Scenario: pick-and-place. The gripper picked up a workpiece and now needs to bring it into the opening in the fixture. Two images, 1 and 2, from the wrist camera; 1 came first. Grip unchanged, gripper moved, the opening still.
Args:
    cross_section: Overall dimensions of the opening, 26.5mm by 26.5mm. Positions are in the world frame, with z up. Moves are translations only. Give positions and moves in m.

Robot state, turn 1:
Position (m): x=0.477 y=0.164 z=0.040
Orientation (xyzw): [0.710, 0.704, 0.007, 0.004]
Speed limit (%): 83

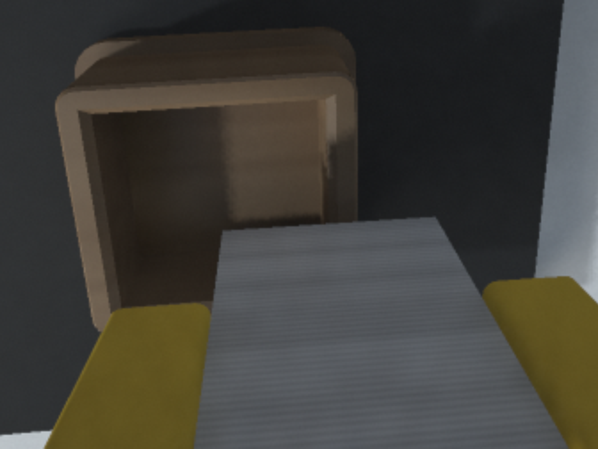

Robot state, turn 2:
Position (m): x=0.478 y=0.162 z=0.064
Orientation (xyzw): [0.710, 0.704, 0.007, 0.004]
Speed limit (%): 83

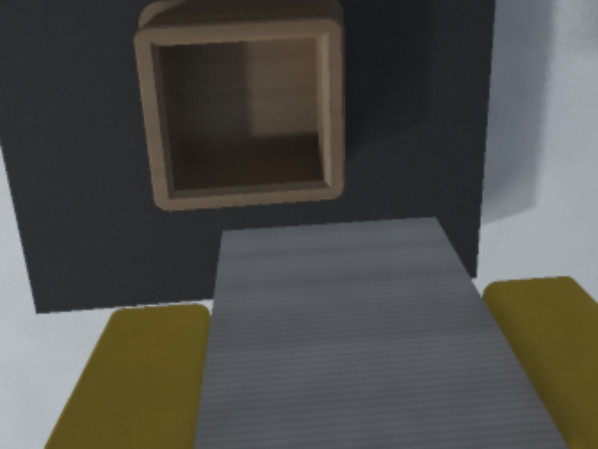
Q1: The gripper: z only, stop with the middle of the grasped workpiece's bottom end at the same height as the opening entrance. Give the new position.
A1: x=0.478 y=0.162 z=0.040

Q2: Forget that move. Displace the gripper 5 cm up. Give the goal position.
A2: x=0.478 y=0.162 z=0.114

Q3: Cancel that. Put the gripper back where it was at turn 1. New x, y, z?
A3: x=0.477 y=0.164 z=0.040
